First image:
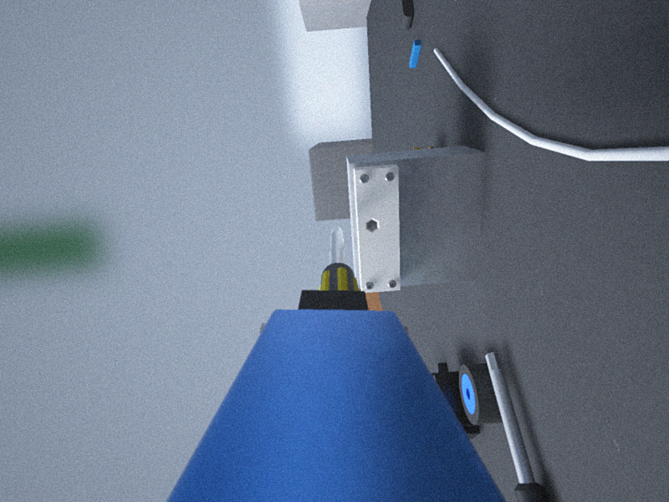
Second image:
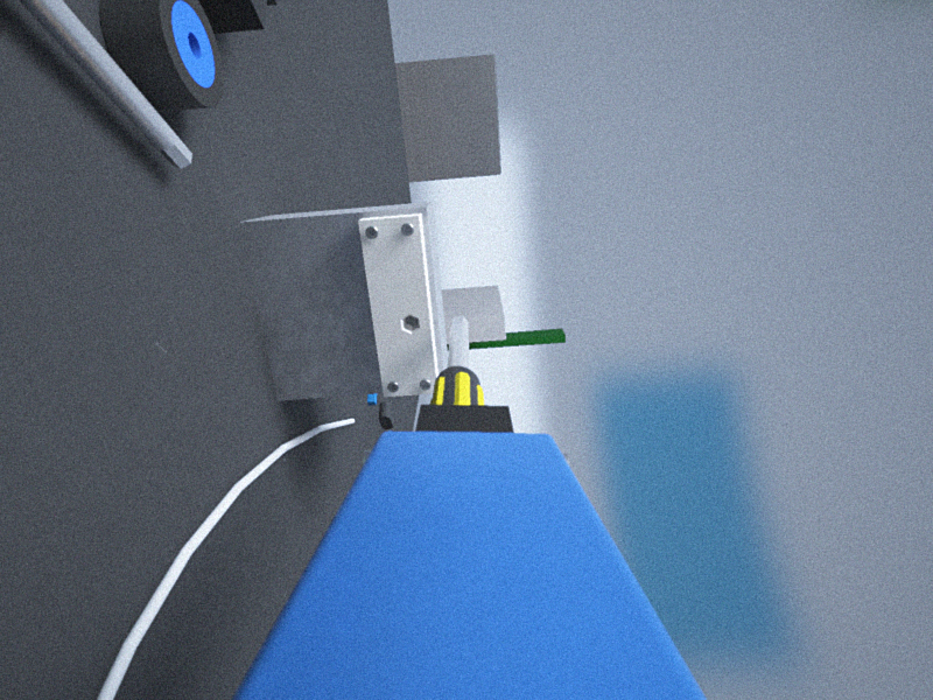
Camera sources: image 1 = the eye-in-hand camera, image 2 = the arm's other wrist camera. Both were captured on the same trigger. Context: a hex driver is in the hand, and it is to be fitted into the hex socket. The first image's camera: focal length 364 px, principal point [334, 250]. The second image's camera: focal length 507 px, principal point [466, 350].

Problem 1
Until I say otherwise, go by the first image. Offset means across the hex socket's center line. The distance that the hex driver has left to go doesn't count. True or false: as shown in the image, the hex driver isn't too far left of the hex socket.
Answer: False
